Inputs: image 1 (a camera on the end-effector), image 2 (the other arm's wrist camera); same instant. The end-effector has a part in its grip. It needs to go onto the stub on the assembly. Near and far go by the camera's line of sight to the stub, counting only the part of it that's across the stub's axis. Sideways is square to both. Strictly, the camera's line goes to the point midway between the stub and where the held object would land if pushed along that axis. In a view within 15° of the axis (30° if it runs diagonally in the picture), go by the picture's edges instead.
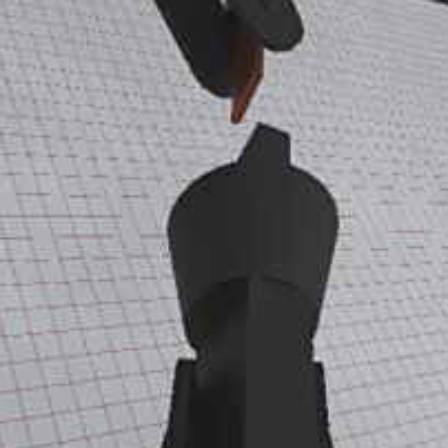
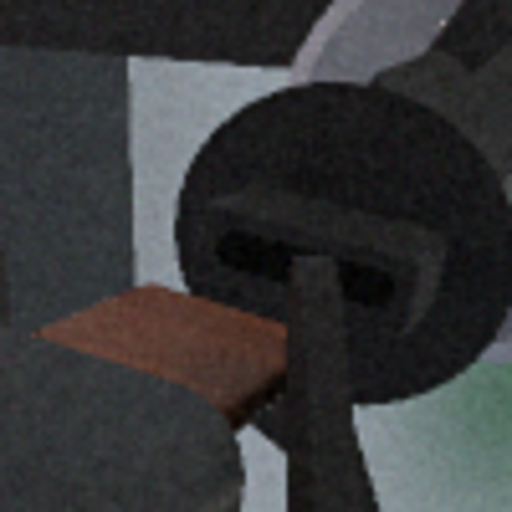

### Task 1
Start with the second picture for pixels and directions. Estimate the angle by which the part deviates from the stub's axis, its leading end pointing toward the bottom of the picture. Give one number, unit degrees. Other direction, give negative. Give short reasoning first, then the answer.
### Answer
Leading end at (304, 268)
50 mm back along its center line: (394, 207)
If it were straight, that would be at (399, 213)
The difference has a component of 7.3 px toward the top of the picture
At about 10.05 px/mm, that's 7.3 / 10.05 = 0.7 mm
Its rear end leans asin(0.7 / 50) = 1° that way, so its leading end points toward the bottom of the picture
Answer: 1

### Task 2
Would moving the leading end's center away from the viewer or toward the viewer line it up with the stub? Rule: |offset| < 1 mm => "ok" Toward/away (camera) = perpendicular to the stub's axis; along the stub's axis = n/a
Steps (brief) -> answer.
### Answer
The second picture: leading end at (304, 268), stub at (229, 324)
The first picture: leading end at (253, 162), stub at (246, 98)
Let g be the gap along the axis, d the offset away from the second picture's camera, and s the offset downward in the second picture
s ≈ -0.7 mm
In the second picture it looks 7.2 mm out along the axis: 0.27 g - 0.96 d - 0.01 s = 7.2
In the first picture it looks 11.4 mm out along the axis: 0.54 g + 0.33 d - 0.77 s = 11.4
Solving: g = 21.1 mm, d = -1.6 mm
Answer: away

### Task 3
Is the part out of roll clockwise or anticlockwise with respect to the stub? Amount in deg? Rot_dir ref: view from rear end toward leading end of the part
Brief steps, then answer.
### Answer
Across its leading end, its midline runs from (197, 239) to (414, 298)
Matched to the stub, that would run from (197, 235) to (413, 302)
So it's rolled about 2° clockwise
Answer: clockwise, 2 degrees

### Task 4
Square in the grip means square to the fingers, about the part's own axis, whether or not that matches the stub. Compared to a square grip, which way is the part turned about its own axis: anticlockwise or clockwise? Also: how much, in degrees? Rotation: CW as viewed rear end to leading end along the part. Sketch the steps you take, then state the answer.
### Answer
Across its leading end, its midline runs from (197, 239) to (414, 298)
Square in the fingers, that would run from (215, 198) to (395, 341)
So it's rolled about 23° clockwise
Answer: clockwise, 23 degrees
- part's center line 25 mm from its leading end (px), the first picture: (251, 260)
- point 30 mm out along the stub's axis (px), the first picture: (243, 193)
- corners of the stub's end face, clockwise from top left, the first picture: (254, 69), (264, 73), (239, 125), (229, 121)
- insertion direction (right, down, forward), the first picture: [0.02, -0.62, 0.78]
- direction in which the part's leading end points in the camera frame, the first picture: [0.02, -0.63, 0.77]
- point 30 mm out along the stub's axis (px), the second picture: (313, 273)
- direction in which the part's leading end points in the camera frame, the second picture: [-0.26, -0.08, -0.96]
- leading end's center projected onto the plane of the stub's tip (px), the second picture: (243, 304)
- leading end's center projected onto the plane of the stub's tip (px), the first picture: (255, 98)
